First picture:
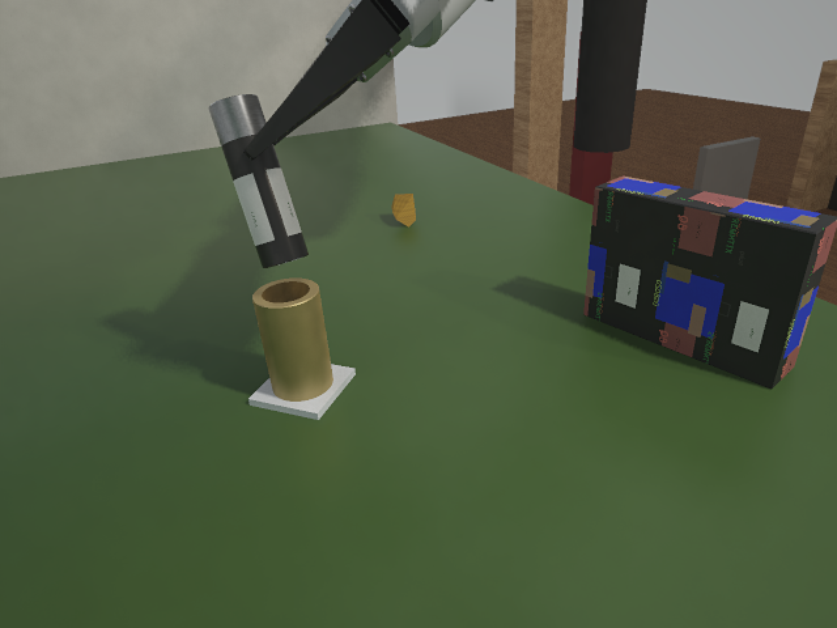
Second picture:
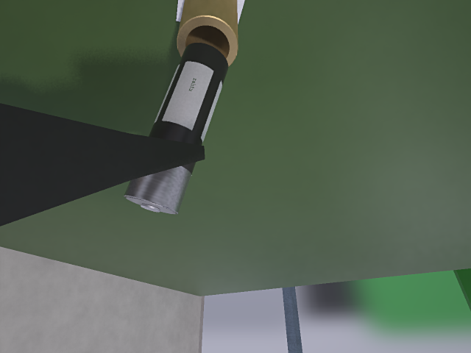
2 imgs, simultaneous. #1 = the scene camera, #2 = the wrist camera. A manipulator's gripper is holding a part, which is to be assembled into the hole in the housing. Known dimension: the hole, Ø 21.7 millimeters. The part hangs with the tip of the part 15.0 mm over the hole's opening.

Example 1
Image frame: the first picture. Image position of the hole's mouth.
x=285, y=291

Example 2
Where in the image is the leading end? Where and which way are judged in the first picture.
x=286, y=261

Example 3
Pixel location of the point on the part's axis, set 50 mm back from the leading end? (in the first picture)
x=248, y=149

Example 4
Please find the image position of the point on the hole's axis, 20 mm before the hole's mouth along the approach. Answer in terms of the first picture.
x=278, y=251

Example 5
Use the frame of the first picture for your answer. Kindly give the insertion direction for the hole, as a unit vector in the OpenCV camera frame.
[0.06, 0.88, 0.48]

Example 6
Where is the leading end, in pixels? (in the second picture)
x=206, y=60

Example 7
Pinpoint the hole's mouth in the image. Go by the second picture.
x=207, y=47

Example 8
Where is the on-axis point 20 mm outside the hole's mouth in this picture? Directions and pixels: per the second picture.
x=205, y=73

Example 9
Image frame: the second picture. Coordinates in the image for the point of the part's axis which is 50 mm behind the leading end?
x=169, y=159

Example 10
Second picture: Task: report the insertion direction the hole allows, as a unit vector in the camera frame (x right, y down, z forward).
[0.00, -0.84, 0.54]

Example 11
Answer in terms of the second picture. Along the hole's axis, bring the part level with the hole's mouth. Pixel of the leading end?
x=208, y=41

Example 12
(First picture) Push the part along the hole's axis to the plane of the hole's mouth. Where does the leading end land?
x=291, y=292

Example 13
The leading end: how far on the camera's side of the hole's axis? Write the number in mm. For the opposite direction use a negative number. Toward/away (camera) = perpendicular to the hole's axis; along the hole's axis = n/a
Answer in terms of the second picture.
3

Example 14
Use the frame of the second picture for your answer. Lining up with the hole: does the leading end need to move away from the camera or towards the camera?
away

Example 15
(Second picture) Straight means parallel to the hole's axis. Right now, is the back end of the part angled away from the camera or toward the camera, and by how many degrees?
Away from the camera, 17 degrees

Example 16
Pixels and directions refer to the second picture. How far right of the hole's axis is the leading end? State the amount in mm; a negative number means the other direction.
0

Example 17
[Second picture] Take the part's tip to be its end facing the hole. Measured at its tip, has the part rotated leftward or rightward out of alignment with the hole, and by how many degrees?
Rightward, 13°

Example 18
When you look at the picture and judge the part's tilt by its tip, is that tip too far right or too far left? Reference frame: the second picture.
The tip is too far right.

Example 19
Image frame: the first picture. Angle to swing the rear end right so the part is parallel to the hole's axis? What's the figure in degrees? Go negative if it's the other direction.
8

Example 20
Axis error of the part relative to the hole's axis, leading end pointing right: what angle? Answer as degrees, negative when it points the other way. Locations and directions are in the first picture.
8
